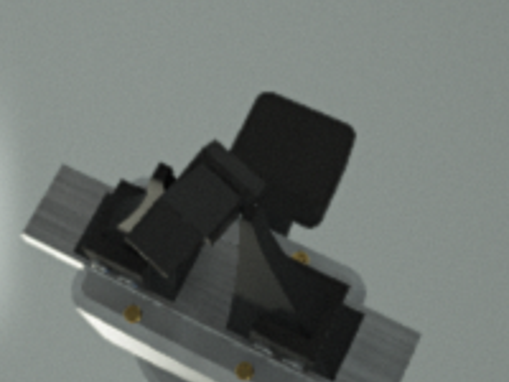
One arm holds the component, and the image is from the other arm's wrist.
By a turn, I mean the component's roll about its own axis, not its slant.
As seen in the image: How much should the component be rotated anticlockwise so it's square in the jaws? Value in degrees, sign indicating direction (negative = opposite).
19.6

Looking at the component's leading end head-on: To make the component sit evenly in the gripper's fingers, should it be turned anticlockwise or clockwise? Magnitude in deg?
19.6° anticlockwise

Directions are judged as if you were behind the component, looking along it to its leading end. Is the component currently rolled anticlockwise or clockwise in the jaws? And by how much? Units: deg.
19.6° anticlockwise

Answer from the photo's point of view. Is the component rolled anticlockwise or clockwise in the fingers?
clockwise
